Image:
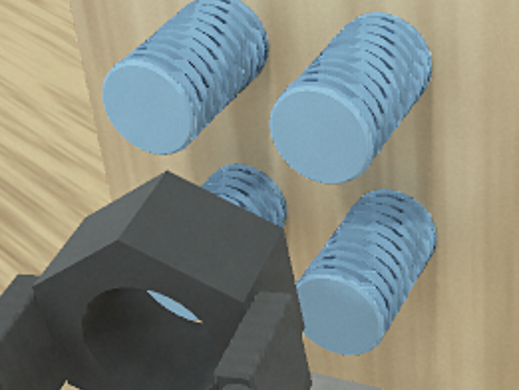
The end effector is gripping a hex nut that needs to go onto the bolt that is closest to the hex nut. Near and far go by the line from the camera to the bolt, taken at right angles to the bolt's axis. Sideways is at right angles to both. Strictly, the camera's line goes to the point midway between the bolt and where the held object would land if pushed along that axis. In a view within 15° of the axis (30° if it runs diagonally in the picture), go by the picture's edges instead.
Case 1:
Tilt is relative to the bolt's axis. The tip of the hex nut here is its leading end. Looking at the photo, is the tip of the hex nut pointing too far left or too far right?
It's pointing too far left.

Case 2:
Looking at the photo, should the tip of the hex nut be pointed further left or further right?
It should be pointed further right.

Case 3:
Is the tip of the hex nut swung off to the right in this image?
No.

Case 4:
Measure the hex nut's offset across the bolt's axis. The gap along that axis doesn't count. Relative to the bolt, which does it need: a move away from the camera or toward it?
toward

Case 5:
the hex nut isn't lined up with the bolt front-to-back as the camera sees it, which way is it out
back, away from the camera

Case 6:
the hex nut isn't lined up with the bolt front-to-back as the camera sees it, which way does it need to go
forward, toward the camera

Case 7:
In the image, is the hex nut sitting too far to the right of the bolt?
No

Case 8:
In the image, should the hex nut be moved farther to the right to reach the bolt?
Yes
